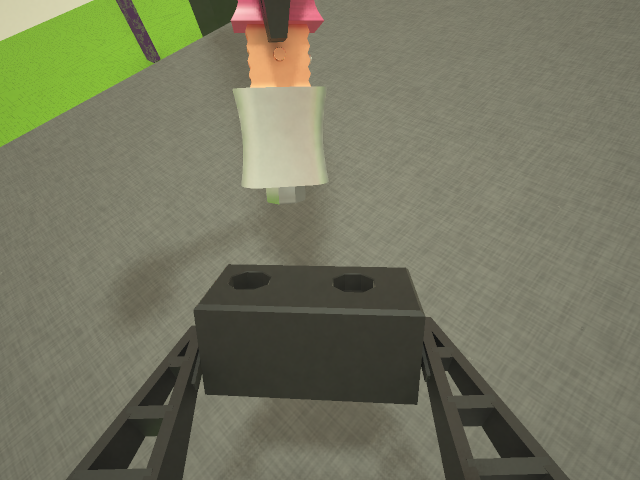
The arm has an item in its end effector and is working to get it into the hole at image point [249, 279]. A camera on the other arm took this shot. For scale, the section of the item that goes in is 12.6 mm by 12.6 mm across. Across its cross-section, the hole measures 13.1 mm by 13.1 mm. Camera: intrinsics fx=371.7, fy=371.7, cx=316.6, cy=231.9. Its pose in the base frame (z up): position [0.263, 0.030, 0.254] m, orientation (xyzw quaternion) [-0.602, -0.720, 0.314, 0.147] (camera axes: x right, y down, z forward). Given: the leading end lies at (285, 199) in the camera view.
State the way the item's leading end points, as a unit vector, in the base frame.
[0.53, 0.01, -0.85]
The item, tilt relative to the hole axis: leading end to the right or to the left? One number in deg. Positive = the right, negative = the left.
1
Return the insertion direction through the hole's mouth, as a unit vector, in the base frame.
[0.54, 0.00, -0.84]
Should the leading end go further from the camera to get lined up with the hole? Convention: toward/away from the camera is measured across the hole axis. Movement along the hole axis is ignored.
No
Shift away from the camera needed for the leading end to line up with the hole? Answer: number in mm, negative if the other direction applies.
-7.5
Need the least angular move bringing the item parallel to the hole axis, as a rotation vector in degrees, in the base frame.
[-1, 0, 0]
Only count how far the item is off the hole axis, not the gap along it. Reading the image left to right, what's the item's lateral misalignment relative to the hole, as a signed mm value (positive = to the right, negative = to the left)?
+13.5 mm
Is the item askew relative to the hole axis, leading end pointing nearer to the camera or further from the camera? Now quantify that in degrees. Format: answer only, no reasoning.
0°
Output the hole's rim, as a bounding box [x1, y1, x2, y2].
[228, 271, 270, 289]
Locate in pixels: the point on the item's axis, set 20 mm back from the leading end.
(282, 137)
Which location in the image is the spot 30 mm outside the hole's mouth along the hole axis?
(242, 190)
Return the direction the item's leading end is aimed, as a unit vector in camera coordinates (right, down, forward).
[0.03, 0.95, 0.32]
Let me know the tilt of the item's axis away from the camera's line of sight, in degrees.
76
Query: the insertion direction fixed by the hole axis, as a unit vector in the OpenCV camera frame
[0.01, 0.95, 0.32]
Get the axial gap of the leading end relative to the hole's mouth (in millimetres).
24.8
